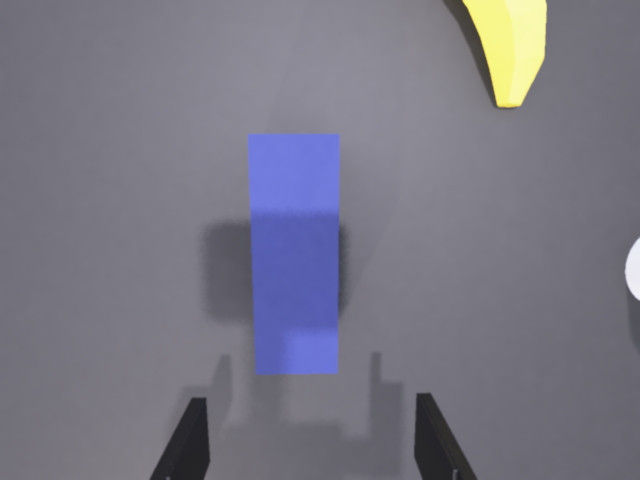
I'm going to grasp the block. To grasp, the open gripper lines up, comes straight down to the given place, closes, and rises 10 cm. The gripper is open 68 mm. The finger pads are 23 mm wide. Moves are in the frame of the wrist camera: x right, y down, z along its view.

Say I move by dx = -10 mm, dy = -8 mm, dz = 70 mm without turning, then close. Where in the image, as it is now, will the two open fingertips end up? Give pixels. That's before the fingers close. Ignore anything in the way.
[228, 345] and [361, 343]

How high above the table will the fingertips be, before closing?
11 mm

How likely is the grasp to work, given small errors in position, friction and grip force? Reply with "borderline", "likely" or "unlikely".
likely

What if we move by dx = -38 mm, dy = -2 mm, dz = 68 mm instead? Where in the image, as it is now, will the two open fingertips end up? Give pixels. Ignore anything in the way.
[172, 359] and [307, 357]

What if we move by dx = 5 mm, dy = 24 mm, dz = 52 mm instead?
[252, 424] and [398, 421]

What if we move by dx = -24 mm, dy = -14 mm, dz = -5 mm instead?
[127, 393] and [343, 388]
